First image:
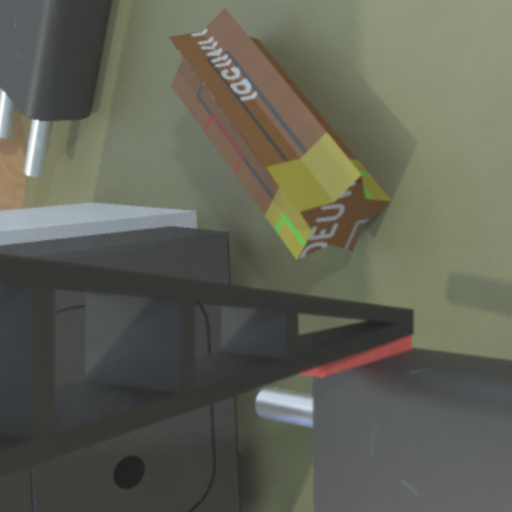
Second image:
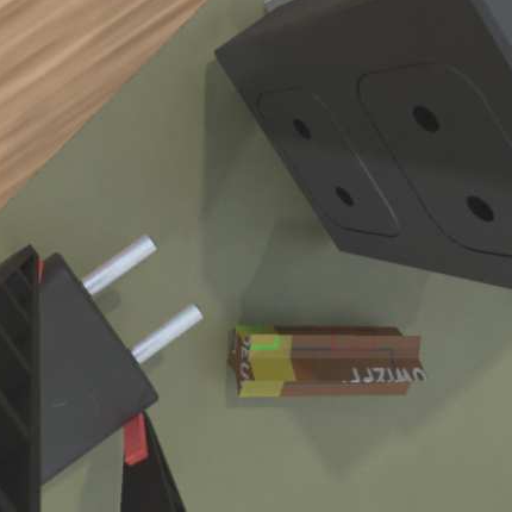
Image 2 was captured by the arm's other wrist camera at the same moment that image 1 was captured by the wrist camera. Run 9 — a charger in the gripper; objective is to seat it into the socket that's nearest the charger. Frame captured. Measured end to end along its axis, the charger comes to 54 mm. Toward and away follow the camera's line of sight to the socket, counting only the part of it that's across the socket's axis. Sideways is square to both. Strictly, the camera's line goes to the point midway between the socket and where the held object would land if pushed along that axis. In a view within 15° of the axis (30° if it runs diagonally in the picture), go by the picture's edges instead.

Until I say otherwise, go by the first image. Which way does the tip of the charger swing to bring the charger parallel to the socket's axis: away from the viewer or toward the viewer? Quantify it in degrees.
5° away

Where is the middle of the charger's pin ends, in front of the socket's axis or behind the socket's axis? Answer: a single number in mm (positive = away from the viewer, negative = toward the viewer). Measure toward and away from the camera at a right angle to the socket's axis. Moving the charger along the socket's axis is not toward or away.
-0.5

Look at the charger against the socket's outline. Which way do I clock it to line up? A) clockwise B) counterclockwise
B

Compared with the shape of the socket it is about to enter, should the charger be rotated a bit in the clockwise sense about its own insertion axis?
No
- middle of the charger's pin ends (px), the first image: (266, 468)
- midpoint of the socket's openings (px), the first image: (126, 416)
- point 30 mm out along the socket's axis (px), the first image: (219, 449)
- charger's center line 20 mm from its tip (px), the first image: (363, 492)
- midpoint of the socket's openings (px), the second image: (323, 162)
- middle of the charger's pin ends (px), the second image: (176, 274)
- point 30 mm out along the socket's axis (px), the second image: (223, 238)
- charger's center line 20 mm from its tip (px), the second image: (102, 328)
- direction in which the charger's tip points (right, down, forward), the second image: [0.82, -0.57, 0.08]
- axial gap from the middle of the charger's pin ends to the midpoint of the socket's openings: 43.6 mm
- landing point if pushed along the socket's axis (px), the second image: (324, 163)
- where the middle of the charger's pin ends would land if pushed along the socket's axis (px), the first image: (123, 417)
